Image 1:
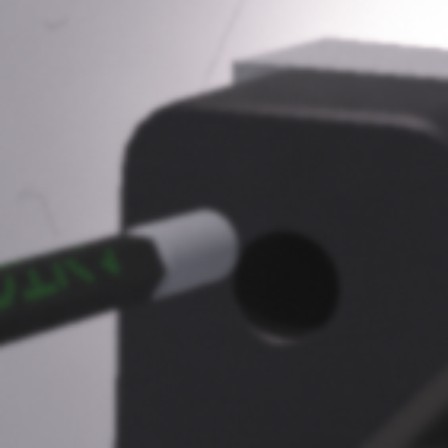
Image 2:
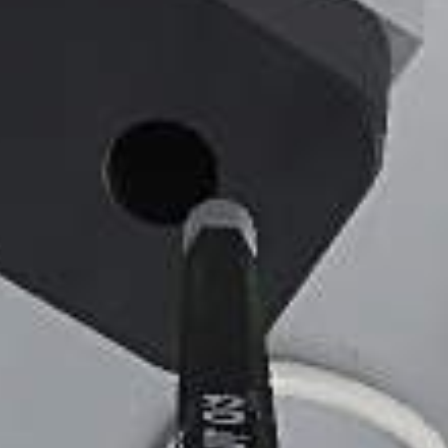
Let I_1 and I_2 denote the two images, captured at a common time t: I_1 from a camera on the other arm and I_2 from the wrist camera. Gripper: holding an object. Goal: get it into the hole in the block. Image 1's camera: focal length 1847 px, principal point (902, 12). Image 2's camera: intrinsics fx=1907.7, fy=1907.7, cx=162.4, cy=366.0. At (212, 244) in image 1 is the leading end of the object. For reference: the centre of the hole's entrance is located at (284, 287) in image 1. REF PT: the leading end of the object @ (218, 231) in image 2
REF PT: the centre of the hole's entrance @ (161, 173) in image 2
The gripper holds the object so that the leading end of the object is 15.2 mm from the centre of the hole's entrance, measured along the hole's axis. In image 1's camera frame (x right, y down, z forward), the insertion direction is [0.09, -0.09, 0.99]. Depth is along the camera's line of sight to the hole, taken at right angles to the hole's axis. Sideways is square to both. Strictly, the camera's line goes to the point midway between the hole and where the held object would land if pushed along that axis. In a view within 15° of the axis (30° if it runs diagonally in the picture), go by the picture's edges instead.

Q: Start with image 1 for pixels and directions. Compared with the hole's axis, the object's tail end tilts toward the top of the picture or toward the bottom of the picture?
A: up
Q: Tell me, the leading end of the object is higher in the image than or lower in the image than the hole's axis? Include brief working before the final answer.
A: Leading end at (212, 244), hole at (284, 287)
Gap along the axis ≈ 15.2 mm
Pushed straight in, it lands at (262, 220)
Its miss has a component of 69.0 px toward the top of the picture
Scale that way ≈ 7.17 px/mm
Offset = 69.0 / 7.17 = 9.6 mm
Answer: higher
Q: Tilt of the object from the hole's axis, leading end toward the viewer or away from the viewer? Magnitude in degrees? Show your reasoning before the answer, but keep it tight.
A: If it were straight, the object would be seen about 28° from end-on
It's seen about 39° from end-on
Its tail end leans 39 - 28 = 11° away from the viewer, so its leading end points toward the viewer
Answer: toward, 11°
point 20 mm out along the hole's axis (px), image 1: (219, 324)
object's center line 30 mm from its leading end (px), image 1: (43, 292)
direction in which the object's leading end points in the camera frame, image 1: [0.30, -0.07, 0.95]
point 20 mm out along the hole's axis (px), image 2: (140, 231)
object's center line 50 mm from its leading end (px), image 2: (223, 338)
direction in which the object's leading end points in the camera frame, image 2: [0.02, -0.29, 0.96]
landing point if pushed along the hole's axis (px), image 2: (230, 187)
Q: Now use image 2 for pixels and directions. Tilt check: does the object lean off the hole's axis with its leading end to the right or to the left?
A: left
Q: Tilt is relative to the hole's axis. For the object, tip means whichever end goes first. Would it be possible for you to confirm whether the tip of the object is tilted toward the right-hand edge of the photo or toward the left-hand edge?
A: It is tilted toward the left-hand edge.
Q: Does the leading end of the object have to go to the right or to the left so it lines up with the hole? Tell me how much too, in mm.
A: left, 9.7 mm
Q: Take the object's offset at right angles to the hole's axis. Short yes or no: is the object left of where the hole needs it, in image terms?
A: No
